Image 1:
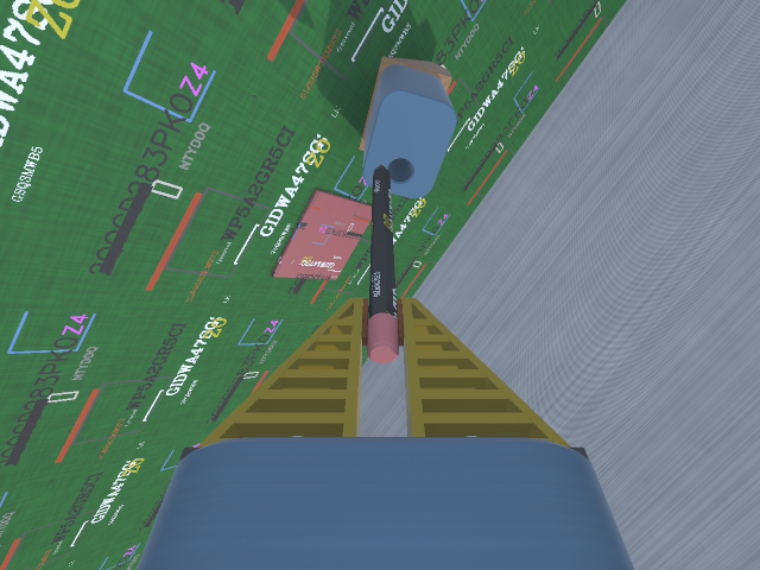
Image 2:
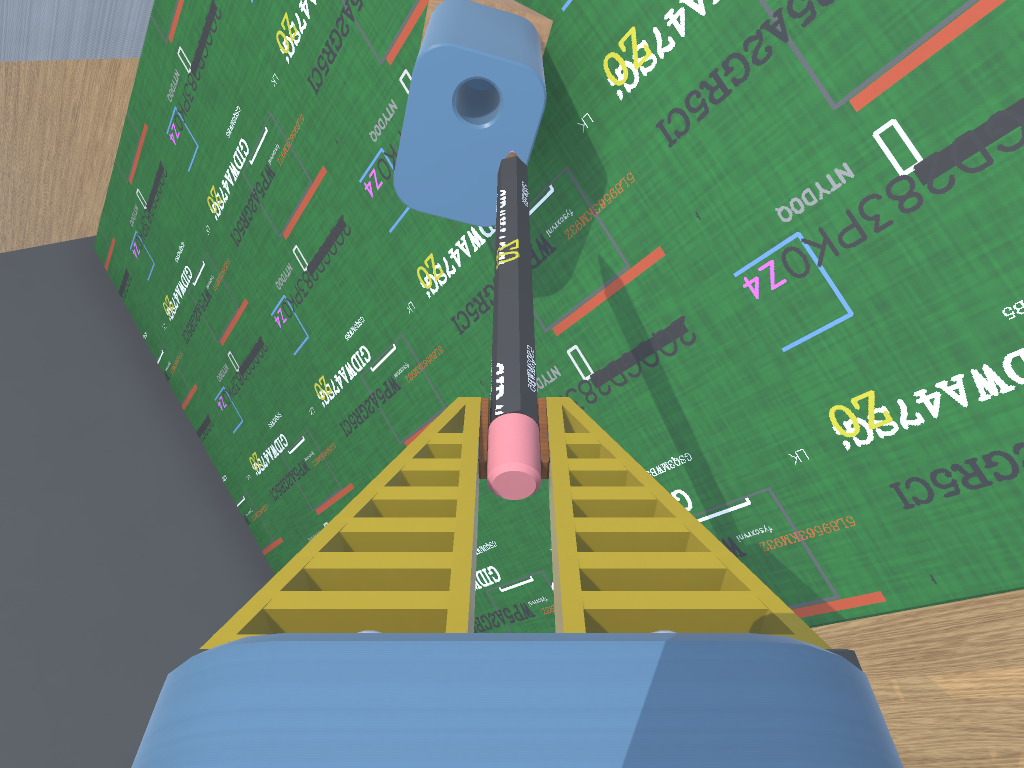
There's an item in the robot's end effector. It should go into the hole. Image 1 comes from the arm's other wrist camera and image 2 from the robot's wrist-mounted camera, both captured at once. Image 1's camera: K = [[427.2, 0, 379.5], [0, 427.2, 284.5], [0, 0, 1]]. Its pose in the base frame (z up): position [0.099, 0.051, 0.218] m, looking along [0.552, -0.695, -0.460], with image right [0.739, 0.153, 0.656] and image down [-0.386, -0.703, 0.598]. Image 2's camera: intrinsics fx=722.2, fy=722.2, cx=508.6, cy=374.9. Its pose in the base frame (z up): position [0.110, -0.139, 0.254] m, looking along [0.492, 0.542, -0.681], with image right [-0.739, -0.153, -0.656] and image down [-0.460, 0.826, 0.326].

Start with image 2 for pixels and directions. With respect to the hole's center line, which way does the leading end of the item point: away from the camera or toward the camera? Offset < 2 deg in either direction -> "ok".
ok
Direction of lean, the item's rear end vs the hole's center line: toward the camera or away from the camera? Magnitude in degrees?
0 deg
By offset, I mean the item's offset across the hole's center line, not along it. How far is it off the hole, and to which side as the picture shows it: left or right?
12.3 mm to the right
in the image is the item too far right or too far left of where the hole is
too far right
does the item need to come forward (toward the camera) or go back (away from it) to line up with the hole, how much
forward, 10.1 mm
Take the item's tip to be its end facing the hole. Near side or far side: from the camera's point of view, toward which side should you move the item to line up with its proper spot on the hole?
Near side
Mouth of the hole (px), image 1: (400, 170)
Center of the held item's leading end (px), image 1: (381, 164)
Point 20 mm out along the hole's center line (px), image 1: (401, 185)
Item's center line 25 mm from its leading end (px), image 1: (381, 183)
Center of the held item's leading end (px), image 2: (512, 152)
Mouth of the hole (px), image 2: (477, 103)
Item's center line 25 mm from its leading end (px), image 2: (512, 185)
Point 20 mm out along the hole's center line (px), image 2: (475, 124)
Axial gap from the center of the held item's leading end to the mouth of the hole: 15.6 mm
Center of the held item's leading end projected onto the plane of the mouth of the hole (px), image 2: (512, 134)
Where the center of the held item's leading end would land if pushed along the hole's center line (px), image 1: (381, 154)
